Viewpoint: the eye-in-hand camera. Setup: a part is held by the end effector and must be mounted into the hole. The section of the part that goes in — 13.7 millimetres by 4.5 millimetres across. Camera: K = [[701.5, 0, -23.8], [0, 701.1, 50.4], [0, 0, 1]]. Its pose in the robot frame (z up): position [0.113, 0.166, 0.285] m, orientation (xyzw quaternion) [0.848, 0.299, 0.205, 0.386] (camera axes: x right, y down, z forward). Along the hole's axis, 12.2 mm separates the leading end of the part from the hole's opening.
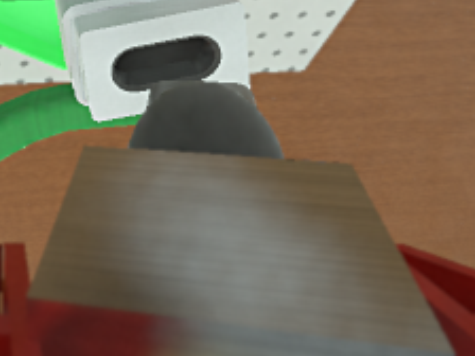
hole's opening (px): [165, 64]
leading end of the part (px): [200, 96]
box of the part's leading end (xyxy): [152, 80, 250, 112]
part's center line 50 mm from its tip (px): [209, 310]
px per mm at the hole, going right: 6.5
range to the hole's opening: 11.2 cm
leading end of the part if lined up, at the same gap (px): [188, 99]
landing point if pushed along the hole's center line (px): [176, 60]
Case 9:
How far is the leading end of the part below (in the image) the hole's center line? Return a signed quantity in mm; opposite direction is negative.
-0.5
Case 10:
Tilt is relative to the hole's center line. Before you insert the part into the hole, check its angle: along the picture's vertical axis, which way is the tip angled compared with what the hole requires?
Down
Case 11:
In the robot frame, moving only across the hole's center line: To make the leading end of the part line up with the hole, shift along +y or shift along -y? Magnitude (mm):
-y, 1.4 mm
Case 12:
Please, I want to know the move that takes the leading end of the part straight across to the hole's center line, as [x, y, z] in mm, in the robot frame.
[-0.9, -1.4, 0.1]
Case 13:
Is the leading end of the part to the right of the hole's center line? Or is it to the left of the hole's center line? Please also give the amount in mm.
right, 1.6 mm
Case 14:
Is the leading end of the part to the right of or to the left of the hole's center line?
right
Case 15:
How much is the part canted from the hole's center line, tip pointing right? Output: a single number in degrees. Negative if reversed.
17
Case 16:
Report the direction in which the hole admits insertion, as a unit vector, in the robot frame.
[0.40, -0.29, -0.87]
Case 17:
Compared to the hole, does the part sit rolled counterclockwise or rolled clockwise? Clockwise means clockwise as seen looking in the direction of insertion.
clockwise
